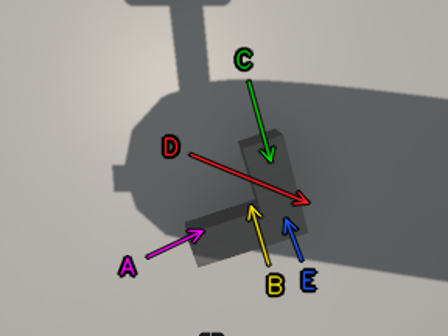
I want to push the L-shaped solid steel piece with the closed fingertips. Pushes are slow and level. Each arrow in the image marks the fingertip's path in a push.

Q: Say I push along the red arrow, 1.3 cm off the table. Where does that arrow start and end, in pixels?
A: From (190, 154) to (307, 202)

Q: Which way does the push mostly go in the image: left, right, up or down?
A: right

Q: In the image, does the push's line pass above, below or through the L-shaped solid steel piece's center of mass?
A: Above it

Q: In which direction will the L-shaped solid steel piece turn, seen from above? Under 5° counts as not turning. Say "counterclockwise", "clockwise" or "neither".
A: clockwise
